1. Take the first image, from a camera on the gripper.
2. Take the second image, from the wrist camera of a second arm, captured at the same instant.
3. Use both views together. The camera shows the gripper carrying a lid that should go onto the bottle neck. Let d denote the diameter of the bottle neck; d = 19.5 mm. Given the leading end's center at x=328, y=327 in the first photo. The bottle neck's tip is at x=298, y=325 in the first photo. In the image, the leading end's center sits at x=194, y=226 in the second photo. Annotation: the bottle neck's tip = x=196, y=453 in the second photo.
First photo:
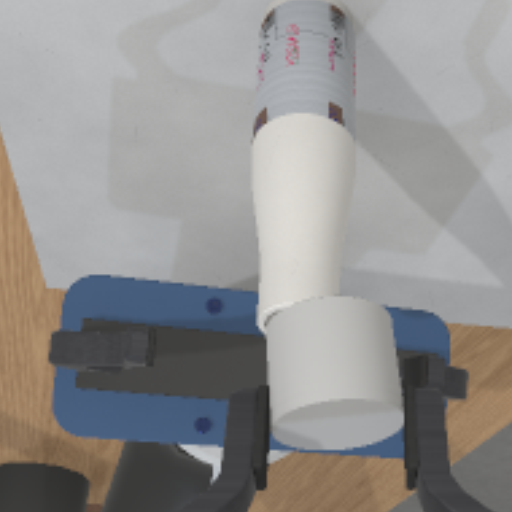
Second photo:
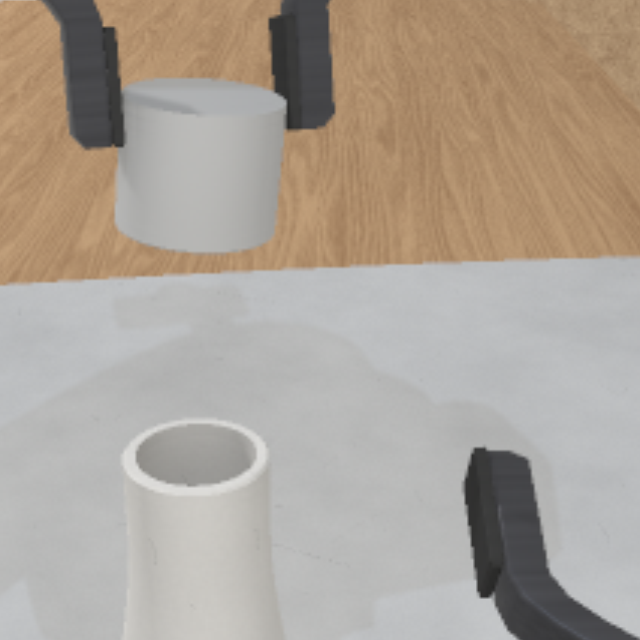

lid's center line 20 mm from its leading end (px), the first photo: x=338, y=425
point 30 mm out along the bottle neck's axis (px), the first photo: x=294, y=444
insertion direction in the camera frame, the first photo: [0.00, -0.89, 0.46]
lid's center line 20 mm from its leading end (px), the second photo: x=204, y=96
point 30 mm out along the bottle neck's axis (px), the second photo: x=188, y=238
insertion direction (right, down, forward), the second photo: [0.02, 0.88, 0.47]
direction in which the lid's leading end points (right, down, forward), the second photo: [-0.07, 0.89, 0.46]
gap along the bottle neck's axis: 19 mm
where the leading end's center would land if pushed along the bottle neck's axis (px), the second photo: x=198, y=341
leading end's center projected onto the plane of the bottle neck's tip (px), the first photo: x=330, y=244

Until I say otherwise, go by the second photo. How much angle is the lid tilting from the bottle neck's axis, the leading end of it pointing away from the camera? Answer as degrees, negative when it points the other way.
-1

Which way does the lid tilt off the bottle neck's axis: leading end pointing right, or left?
left

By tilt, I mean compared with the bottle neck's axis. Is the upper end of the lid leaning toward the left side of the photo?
No

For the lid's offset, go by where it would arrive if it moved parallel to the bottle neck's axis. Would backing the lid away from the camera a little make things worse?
Yes

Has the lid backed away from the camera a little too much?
Yes
